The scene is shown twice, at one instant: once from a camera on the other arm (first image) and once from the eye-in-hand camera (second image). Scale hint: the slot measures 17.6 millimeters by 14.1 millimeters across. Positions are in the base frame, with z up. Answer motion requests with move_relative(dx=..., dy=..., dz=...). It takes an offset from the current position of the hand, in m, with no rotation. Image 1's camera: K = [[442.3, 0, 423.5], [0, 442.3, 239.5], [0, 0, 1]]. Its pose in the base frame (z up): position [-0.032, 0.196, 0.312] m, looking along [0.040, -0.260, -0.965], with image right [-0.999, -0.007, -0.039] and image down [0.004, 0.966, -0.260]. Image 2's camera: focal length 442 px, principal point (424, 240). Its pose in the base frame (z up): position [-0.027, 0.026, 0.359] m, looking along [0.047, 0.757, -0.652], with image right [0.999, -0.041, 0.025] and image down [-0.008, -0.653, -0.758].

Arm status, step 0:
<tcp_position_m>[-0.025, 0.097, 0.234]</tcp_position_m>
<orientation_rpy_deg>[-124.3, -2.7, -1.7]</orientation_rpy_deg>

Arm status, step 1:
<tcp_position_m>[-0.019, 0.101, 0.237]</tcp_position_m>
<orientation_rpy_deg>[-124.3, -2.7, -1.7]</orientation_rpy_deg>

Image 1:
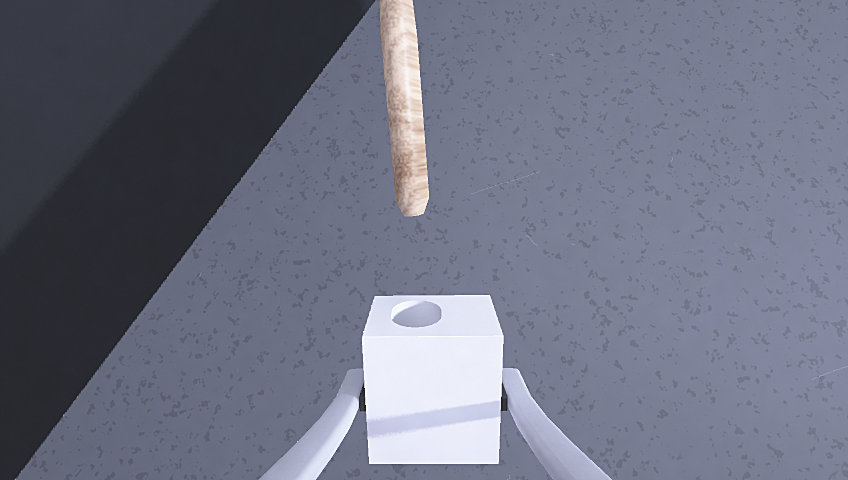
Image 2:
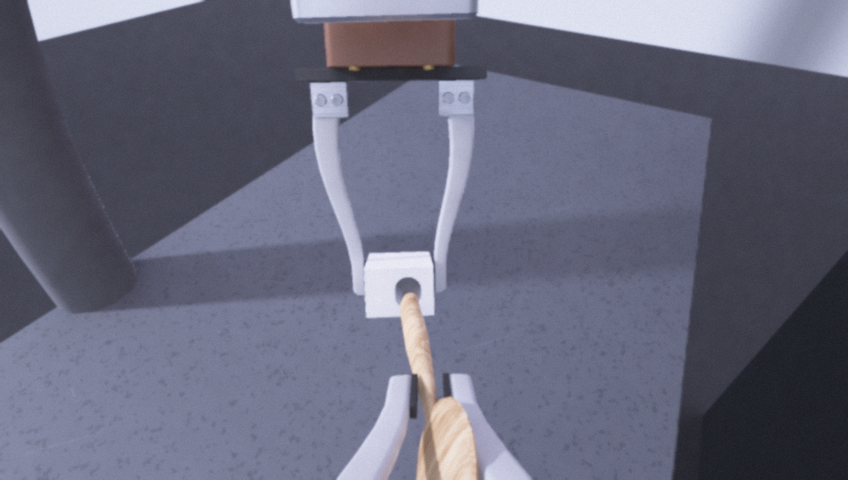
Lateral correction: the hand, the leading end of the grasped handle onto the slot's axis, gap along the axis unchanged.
move_relative(dx=0.000, dy=-0.003, dz=-0.005)

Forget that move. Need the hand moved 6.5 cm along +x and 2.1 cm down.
move_relative(dx=0.065, dy=0.000, dz=-0.021)

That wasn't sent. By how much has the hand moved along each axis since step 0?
[0.006, 0.004, 0.003]
